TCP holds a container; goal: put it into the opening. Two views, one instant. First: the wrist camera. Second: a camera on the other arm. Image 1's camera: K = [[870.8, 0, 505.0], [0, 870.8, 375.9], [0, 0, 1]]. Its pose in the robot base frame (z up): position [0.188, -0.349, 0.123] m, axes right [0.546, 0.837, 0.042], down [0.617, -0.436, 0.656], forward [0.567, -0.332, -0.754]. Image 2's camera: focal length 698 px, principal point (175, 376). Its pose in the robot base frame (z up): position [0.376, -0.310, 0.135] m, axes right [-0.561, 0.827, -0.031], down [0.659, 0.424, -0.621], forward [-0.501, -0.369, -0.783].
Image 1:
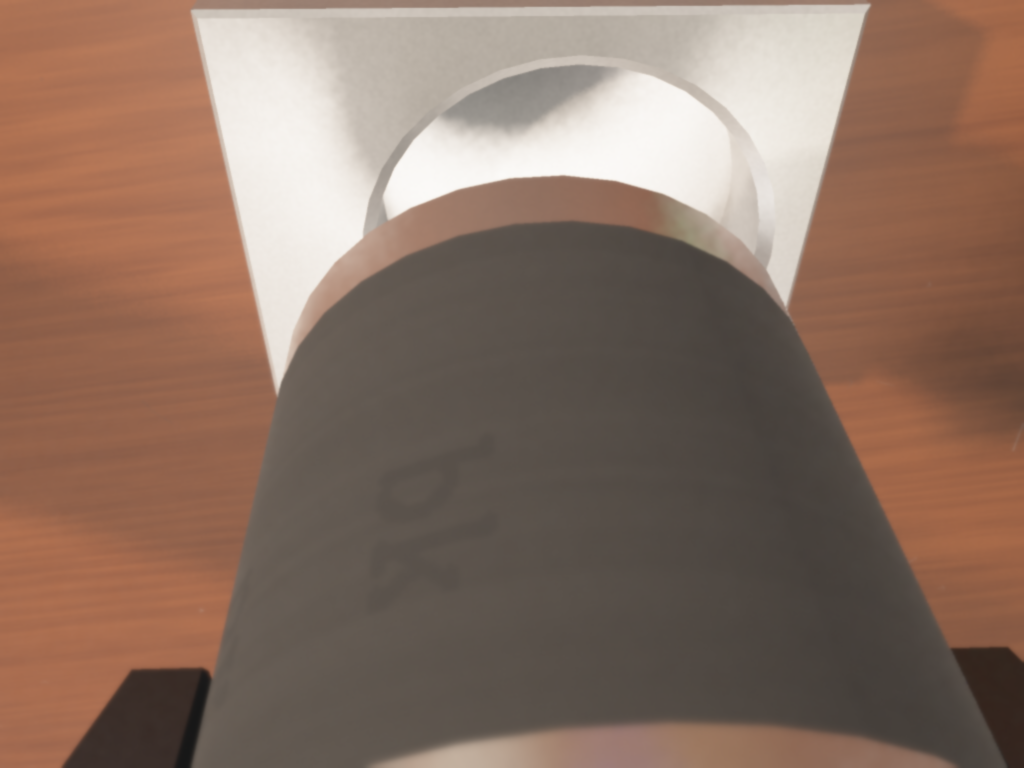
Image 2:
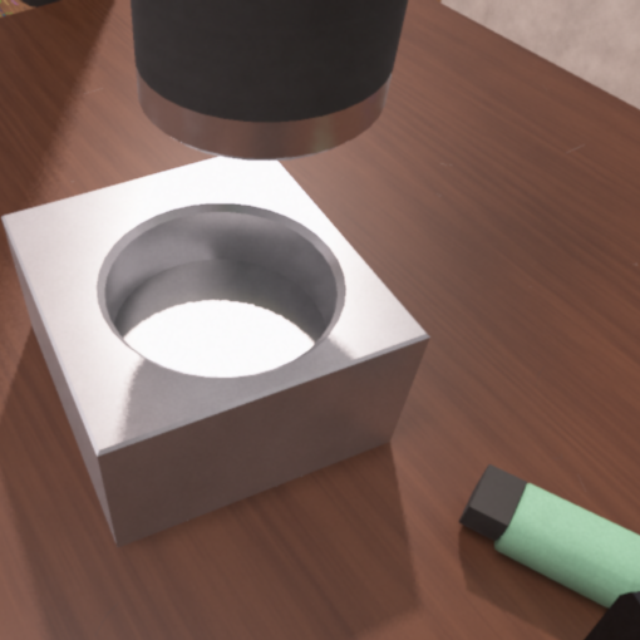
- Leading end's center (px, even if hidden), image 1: (538, 388)
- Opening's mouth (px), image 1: (568, 259)
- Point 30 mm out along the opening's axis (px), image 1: (590, 384)
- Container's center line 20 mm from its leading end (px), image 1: (554, 531)
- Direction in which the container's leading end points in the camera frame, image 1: [-0.04, -0.66, 0.75]
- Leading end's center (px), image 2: (259, 94)
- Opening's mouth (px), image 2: (220, 280)
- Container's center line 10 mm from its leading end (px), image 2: (262, 50)
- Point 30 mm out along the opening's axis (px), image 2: (222, 184)
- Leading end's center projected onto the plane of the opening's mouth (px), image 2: (249, 247)
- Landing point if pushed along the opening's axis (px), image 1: (517, 189)
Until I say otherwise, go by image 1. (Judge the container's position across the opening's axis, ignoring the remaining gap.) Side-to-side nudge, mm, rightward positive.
6 mm
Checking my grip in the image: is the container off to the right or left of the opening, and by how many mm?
Left, 6 mm
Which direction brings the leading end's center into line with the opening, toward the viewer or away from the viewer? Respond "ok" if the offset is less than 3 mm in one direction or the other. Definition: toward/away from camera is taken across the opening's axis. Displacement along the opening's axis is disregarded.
Away
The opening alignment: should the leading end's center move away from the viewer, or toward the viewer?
Away
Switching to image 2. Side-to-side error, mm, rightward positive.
7 mm
